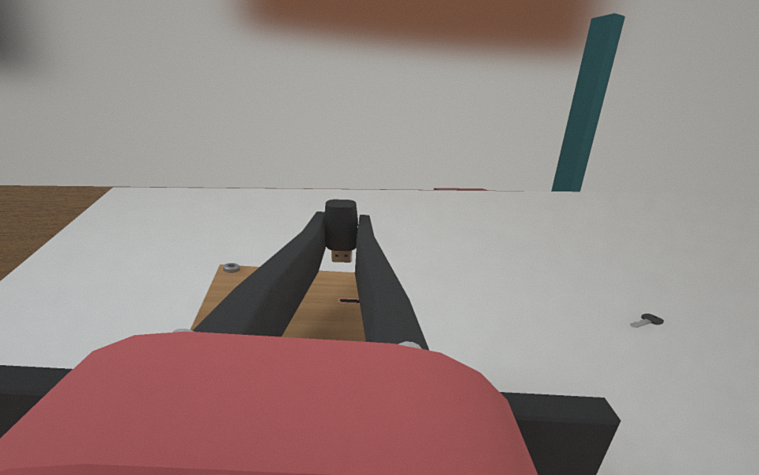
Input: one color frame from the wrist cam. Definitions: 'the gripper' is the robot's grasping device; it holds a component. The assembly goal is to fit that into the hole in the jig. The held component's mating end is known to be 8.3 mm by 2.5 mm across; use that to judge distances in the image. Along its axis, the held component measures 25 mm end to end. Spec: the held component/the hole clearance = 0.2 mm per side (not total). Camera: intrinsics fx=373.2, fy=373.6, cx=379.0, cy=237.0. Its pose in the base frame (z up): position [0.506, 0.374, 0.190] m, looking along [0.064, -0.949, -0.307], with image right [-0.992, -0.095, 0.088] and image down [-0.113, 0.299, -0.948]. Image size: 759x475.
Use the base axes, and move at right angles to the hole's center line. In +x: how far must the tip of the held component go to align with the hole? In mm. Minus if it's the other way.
-6.5
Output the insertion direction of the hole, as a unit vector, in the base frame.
[0.07, 0.02, -1.00]
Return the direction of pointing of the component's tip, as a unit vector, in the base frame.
[-0.04, -0.19, -0.98]
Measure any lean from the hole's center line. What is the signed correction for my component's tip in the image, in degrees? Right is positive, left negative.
-7°
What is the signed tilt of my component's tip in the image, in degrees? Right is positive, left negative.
7°
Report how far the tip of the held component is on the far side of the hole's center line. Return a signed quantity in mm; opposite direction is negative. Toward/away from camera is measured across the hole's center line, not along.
7.4
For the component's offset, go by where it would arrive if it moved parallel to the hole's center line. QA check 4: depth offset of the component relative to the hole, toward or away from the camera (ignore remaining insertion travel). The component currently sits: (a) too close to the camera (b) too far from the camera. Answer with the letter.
b
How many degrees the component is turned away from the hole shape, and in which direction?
11° clockwise
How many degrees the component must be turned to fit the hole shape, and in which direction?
11° counterclockwise
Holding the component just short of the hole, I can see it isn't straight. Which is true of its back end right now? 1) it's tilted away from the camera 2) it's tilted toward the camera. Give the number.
2
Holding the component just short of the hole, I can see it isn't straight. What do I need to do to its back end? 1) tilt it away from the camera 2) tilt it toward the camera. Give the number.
1
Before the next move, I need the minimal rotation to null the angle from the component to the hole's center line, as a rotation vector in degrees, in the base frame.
[12, -6, 1]
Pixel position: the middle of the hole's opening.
(350, 301)
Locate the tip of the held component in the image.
(341, 261)
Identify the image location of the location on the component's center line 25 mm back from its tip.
(340, 203)
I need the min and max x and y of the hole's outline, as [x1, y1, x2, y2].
[339, 298, 361, 303]
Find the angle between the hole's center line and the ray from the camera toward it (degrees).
63°
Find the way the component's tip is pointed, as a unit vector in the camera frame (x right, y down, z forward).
[-0.03, 0.88, 0.48]
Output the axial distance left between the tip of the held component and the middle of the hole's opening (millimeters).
13.2 mm
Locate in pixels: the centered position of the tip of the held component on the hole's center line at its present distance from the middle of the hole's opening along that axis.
(355, 270)
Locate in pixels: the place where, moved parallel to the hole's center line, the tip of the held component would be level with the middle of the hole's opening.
(337, 290)
